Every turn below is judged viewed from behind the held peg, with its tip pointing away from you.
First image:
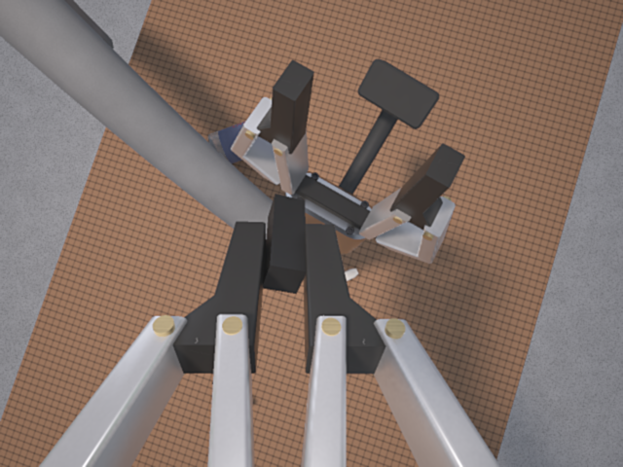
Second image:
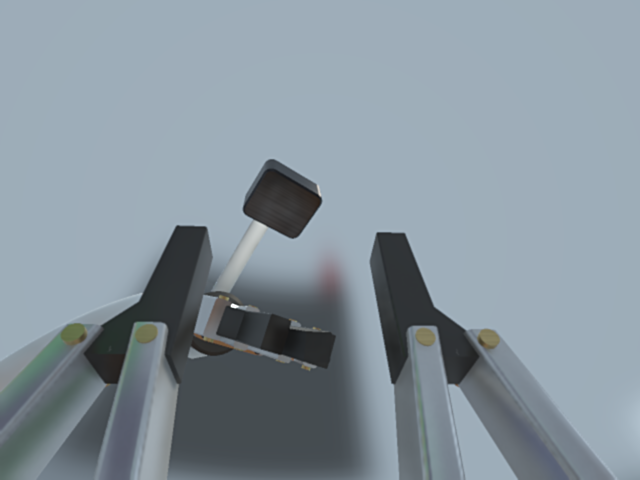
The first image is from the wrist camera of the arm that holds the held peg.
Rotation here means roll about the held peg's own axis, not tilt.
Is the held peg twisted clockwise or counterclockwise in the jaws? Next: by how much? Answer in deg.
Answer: Clockwise, 14°
